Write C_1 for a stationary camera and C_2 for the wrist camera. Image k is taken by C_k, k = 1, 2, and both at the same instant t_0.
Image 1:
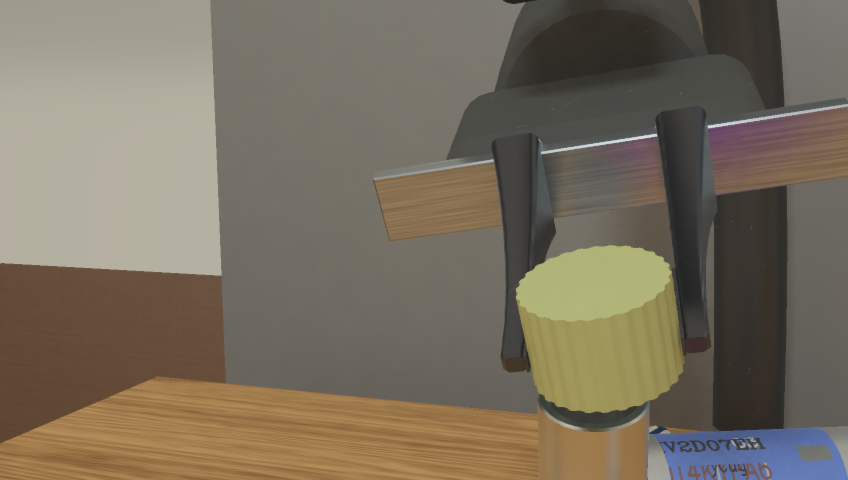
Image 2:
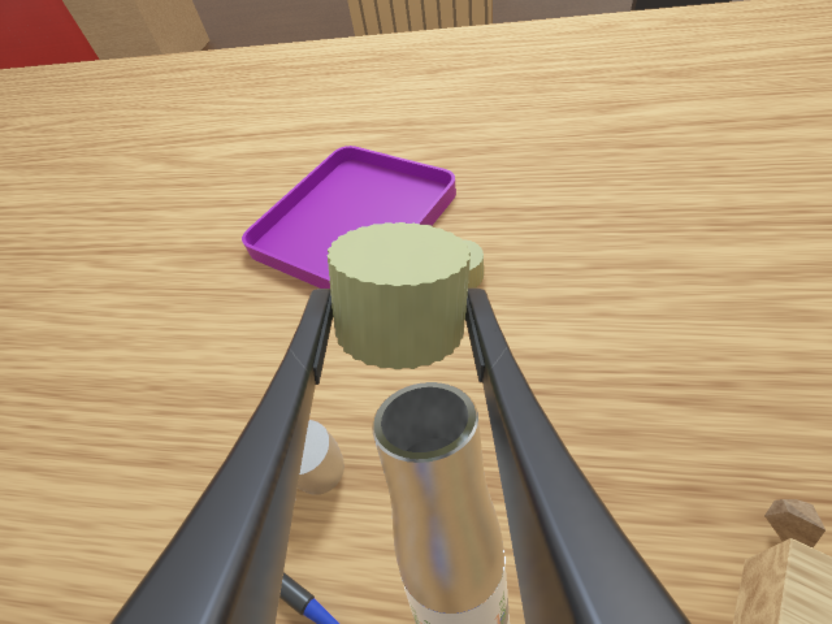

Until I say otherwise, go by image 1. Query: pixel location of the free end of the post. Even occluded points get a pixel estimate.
[593, 396]
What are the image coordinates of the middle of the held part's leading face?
[607, 368]
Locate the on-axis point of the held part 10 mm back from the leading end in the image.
[599, 323]
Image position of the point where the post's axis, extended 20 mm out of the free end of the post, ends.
[593, 313]
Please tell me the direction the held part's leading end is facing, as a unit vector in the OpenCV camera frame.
[0.22, 0.89, 0.40]
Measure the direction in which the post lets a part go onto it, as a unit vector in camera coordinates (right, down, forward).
[0.06, 0.90, 0.44]
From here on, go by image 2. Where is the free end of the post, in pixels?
[424, 417]
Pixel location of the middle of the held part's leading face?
[399, 328]
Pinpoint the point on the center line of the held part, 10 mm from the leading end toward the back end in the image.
[399, 289]
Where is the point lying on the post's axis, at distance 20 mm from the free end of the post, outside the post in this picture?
[410, 344]
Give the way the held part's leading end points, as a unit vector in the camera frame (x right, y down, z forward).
[-0.02, 0.84, 0.55]
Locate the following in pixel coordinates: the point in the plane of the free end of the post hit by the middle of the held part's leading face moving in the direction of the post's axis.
[410, 380]
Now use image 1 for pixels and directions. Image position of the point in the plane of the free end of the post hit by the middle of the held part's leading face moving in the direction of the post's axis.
[607, 434]
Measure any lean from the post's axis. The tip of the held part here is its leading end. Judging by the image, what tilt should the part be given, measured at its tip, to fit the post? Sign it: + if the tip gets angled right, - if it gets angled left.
-9°
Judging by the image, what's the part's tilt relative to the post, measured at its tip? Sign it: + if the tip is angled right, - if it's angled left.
9°
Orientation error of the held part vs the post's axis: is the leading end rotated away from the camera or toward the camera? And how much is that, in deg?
1° toward
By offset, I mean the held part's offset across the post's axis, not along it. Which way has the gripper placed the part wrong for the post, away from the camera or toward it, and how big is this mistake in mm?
Toward the camera, 12.8 mm.
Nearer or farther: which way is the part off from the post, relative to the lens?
Nearer
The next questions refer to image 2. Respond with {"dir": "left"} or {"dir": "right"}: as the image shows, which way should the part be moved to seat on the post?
{"dir": "right"}
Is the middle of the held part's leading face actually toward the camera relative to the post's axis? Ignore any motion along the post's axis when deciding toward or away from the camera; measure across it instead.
No
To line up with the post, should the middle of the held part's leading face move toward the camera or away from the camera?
Toward
